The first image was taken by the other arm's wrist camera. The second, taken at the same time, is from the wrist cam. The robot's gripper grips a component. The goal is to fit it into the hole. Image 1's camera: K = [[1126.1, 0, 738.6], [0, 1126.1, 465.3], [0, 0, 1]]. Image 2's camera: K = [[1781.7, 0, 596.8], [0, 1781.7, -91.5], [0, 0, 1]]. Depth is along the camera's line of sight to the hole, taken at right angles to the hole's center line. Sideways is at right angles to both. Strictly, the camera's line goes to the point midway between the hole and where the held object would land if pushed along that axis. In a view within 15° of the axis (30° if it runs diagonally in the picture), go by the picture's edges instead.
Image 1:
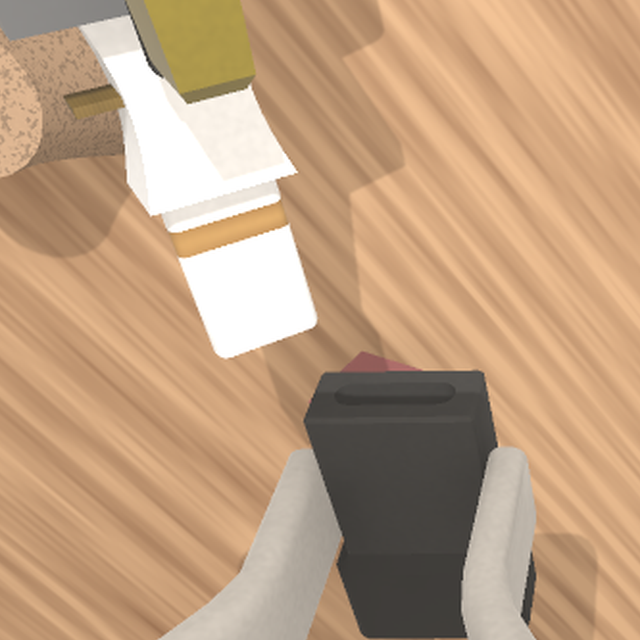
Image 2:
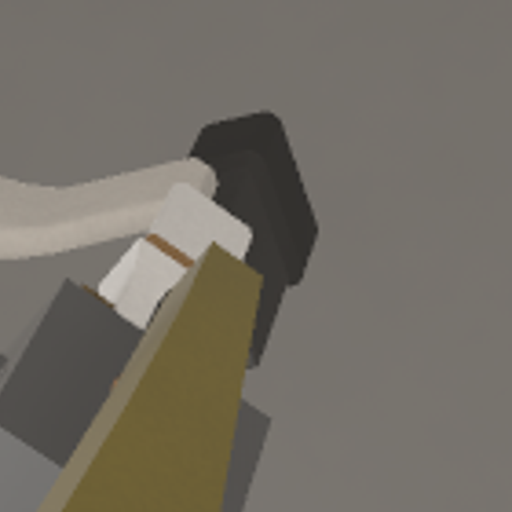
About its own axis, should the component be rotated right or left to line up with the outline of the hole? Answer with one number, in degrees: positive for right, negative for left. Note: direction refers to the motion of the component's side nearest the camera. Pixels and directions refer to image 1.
-36
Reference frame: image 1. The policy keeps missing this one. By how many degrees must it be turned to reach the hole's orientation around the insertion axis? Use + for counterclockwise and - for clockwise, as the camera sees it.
-36°
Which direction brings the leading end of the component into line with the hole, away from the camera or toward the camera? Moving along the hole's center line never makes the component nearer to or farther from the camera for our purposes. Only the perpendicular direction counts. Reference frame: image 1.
toward
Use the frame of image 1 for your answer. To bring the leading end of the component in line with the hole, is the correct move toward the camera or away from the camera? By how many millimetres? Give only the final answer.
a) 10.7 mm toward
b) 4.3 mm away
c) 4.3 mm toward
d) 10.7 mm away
a
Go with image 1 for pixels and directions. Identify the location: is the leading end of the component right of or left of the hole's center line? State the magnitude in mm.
left, 9.7 mm
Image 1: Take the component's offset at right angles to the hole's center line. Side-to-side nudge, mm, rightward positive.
9.7 mm
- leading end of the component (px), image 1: (268, 338)
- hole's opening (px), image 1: (395, 393)
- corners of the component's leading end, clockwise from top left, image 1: (217, 350), (311, 317), (318, 325), (223, 360)
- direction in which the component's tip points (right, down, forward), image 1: [0.00, 0.73, 0.68]
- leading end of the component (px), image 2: (212, 211)
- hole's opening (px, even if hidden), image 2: (204, 315)
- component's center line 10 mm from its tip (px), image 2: (190, 259)
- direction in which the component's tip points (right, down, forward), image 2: [0.02, -0.33, 0.94]
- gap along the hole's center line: 2.4 mm
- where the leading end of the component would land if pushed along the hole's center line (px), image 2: (217, 200)
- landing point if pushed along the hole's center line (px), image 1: (275, 357)
